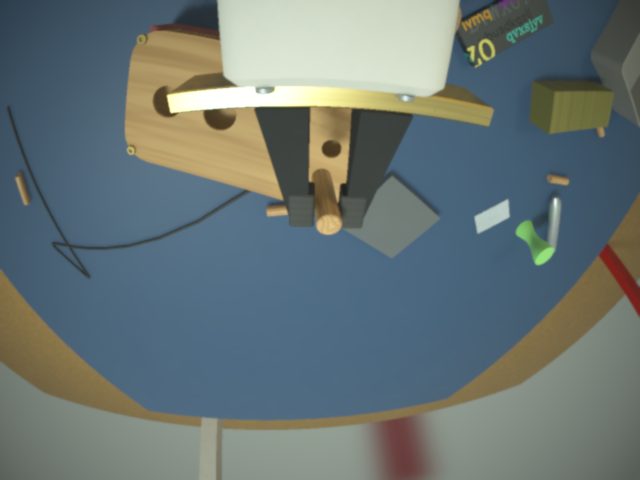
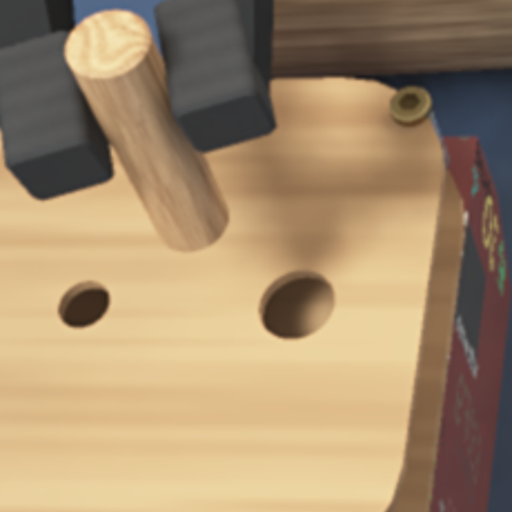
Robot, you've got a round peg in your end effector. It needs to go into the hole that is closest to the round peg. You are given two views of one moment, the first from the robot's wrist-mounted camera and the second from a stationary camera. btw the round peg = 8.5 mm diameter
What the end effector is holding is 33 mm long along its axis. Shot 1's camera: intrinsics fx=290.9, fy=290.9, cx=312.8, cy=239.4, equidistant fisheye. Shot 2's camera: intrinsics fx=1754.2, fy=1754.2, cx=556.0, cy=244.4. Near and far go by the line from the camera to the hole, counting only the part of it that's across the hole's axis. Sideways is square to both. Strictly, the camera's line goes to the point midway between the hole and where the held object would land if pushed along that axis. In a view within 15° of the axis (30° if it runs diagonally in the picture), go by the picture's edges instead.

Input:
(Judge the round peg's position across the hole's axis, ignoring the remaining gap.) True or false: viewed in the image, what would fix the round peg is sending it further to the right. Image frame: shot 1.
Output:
True
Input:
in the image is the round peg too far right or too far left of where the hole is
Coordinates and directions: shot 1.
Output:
too far left
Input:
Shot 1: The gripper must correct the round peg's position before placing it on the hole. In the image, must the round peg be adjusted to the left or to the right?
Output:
To the right
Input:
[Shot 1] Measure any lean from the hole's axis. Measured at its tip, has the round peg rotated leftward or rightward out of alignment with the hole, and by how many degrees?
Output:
Leftward, 4°
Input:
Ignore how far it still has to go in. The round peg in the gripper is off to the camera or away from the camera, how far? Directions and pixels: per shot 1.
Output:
Away from the camera, 1.5 mm.
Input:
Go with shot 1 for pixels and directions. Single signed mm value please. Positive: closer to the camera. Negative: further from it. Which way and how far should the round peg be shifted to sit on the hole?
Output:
1.5
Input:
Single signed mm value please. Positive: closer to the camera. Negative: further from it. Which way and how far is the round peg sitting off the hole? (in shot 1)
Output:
-1.5
